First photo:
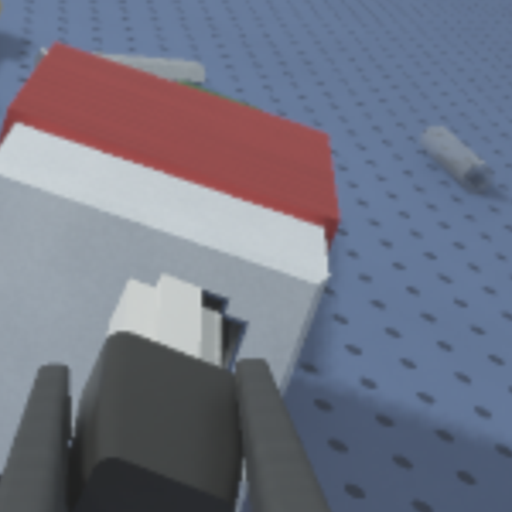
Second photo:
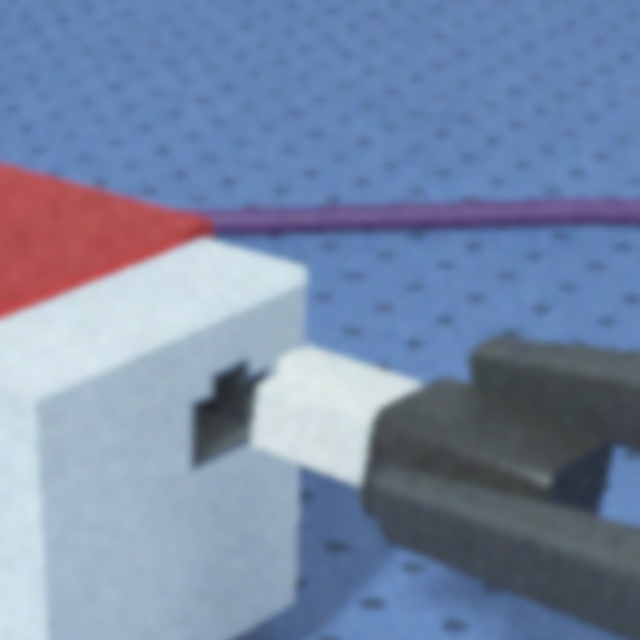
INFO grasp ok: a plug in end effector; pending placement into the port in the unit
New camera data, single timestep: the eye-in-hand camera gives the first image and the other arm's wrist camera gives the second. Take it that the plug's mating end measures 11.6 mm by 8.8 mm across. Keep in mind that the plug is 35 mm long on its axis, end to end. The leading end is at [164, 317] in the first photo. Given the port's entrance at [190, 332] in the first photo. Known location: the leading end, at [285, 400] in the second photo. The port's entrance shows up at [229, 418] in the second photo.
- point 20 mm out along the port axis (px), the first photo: [179, 415]
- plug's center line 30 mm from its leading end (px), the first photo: [152, 484]
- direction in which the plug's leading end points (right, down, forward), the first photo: [0.08, -0.26, 0.96]
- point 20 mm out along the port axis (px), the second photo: [366, 466]
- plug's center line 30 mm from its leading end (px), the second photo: [526, 486]
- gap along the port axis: 12 mm
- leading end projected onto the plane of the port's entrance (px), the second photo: [202, 373]
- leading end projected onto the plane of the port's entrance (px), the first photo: [172, 273]
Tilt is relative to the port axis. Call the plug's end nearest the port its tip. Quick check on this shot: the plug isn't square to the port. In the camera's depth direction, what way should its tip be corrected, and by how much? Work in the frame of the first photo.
Away from the camera, 4°
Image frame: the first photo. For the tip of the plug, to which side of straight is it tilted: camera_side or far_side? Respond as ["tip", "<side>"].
["tip", "camera_side"]
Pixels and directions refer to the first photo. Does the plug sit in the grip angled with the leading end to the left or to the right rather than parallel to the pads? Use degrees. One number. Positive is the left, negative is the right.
-4
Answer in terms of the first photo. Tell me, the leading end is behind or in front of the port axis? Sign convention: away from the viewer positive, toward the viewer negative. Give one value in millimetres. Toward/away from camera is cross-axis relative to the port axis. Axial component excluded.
-8
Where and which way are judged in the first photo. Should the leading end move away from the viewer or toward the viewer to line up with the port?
away
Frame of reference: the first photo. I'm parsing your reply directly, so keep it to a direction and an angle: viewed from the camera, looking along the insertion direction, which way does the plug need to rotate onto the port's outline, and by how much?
counterclockwise 5°
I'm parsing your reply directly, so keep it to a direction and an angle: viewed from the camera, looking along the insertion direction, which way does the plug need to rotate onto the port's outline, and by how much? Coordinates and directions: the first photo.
counterclockwise 5°
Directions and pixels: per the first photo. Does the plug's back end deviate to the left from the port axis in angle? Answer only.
no
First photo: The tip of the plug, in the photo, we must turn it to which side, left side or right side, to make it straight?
right
